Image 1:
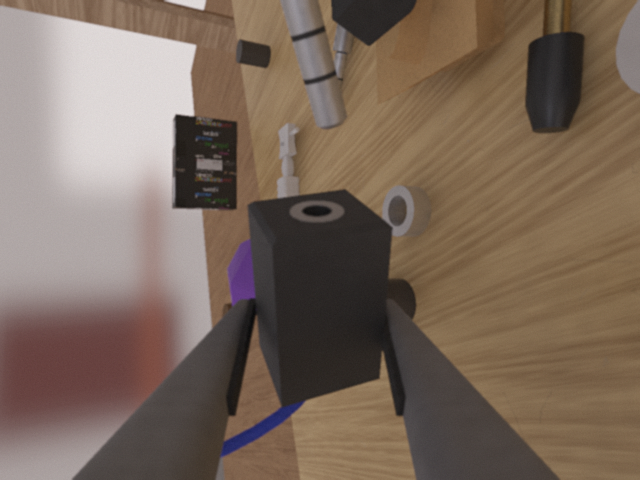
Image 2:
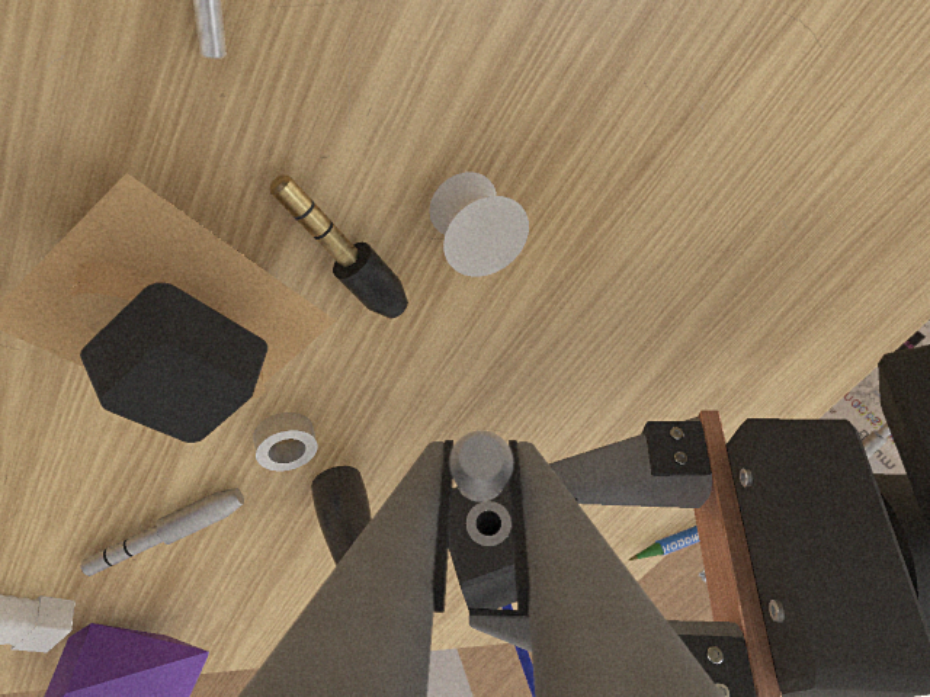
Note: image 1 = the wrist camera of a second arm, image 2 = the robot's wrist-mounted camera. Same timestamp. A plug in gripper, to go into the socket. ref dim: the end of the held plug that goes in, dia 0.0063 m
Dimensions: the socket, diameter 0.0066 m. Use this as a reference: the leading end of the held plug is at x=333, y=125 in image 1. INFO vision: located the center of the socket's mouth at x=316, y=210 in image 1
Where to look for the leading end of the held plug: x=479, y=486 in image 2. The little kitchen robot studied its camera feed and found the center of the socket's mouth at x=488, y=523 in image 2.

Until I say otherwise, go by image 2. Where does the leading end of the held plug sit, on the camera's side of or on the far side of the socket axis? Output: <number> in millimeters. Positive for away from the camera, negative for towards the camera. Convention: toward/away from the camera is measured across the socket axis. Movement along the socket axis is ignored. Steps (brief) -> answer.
Image 2: tip at x=479, y=486, socket at x=488, y=523
Image 1: tip at x=333, y=125, socket at x=316, y=210
Let g be the gap along the axis, d the offset away from image 2's camera, and s the offset to the right in image 2
s ≈ -0.9 mm
In image 2 it looks 8.5 mm out along the axis: 0.29 g + 0.96 d + 0.01 s = 8.5
In image 1 it looks 16.9 mm out along the axis: 0.92 g + 0.06 d - 0.38 s = 16.9
Solving: g = 17.8 mm, d = 3.5 mm
Answer: +3.5
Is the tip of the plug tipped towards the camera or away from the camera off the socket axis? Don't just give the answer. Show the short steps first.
Tip at x=479, y=486
50 mm back along its center line: x=481, y=463
If it were straight, that would be at x=464, y=380
The difference has a component of 78.6 px towards the camera
At about 5.62 px/mm, that's 78.6 / 5.62 = 14.0 mm
Its back end leans asin(14.0 / 50) = 16° that way, so its tip points away from the camera
Answer: Away
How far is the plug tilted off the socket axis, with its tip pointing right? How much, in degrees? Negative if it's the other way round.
-1
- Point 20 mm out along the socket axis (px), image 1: x=316, y=115
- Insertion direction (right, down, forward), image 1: [0.01, 0.89, 0.45]
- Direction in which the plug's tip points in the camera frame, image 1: [0.28, 0.83, 0.48]
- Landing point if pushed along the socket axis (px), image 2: x=483, y=510
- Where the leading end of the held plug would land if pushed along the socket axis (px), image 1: x=332, y=208
